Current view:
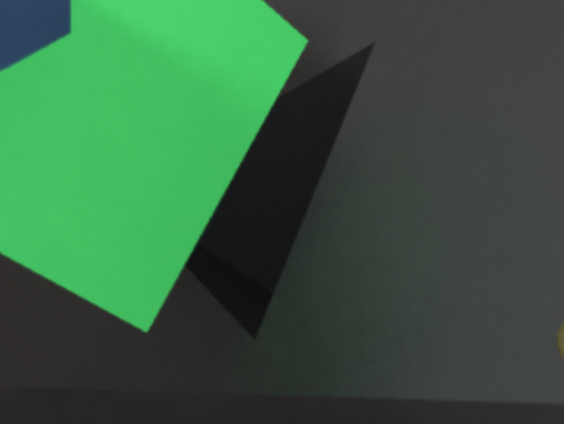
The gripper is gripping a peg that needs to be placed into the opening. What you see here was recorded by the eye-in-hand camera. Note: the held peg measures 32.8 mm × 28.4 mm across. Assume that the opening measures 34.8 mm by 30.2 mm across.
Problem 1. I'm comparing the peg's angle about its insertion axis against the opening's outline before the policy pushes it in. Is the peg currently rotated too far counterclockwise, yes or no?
No.
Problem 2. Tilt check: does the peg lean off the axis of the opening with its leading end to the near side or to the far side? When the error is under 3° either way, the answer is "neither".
neither
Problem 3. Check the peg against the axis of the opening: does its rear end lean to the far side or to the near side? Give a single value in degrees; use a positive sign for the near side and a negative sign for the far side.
0
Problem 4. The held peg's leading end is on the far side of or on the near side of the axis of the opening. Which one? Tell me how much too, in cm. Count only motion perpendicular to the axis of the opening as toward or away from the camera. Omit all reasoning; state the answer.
far side, 0.21 cm
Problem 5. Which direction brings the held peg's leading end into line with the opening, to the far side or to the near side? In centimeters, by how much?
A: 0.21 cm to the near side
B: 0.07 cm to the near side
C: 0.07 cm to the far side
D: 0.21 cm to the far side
A
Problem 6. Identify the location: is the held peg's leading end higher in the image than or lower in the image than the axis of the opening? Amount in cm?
lower, 0.33 cm
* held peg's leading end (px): (169, 170)
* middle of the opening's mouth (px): (247, 183)
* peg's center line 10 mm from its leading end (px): (96, 120)
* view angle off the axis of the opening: 53°
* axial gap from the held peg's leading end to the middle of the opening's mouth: 0.70 cm
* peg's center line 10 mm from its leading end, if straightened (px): (96, 120)
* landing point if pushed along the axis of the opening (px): (216, 202)
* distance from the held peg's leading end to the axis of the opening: 0.40 cm
